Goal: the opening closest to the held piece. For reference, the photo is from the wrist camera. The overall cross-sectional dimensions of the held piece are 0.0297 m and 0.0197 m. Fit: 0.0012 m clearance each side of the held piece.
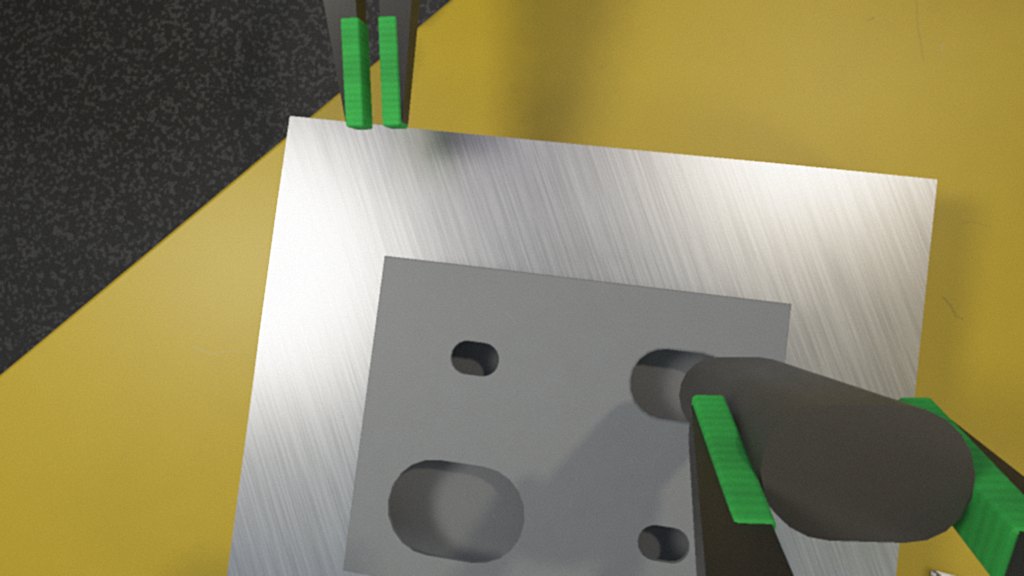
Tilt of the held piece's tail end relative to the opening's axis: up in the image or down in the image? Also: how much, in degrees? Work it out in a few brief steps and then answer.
Tip at [739, 396]
50 mm back along its center line: [818, 444]
If it were straight, that would be at [815, 433]
The difference has a component of 11.1 px down in the image
At about 5.86 px/mm, that's 11.1 / 5.86 = 1.9 mm
Its tail end leans asin(1.9 / 50) = 2° that way, so its tip points up in the image
Final answer: 2° down
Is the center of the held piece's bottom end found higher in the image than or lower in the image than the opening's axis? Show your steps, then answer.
Tip at [739, 396], opening at [681, 386]
Gap along the axis ≈ 41.1 mm
Pushed straight in, it lands at [705, 379]
Its miss has a component of 6.6 px up in the image
Scale that way ≈ 3.19 px/mm
Offset = 6.6 / 3.19 = 2.1 mm
Final answer: higher
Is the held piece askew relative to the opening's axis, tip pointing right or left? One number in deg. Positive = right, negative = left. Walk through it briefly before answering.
Tip at [739, 396]
50 mm back along its center line: [818, 444]
If it were straight, that would be at [815, 433]
The difference has a component of 3.0 px right
At about 6.04 px/mm, that's 3.0 / 6.04 = 0.5 mm
Its tail end leans asin(0.5 / 50) = 1° that way, so its tip points left
Final answer: -1
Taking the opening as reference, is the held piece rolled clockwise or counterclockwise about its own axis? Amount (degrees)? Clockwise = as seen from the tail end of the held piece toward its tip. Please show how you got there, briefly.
Across its tip, its midline runs from [739, 357] to [739, 435]
Matched to the opening, that would run from [744, 357] to [734, 435]
So it's rolled about 7° counterclockwise
Final answer: 7° counterclockwise
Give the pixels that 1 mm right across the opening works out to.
3.2
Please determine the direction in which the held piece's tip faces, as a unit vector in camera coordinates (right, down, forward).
[0.09, 0.01, 1.00]
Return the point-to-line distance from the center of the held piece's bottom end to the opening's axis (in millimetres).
7.6
